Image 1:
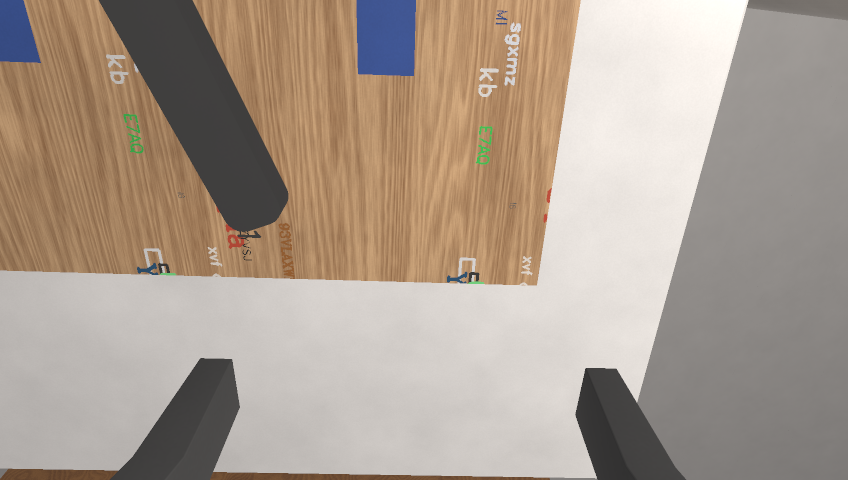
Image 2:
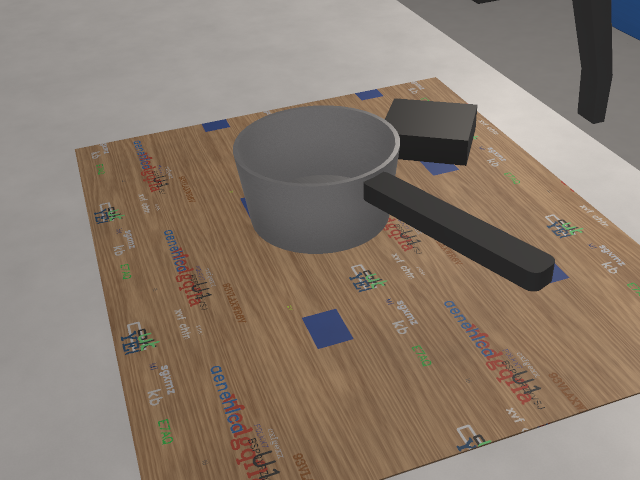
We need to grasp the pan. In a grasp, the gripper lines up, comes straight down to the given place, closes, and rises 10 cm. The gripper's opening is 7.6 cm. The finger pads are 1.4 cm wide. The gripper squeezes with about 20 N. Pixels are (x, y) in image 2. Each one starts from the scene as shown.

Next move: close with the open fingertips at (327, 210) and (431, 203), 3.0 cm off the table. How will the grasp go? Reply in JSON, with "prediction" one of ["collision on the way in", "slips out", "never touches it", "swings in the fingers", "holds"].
{"prediction": "swings in the fingers"}

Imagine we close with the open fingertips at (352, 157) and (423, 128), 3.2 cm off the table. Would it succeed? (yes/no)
yes

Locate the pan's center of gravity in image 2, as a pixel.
(327, 190)
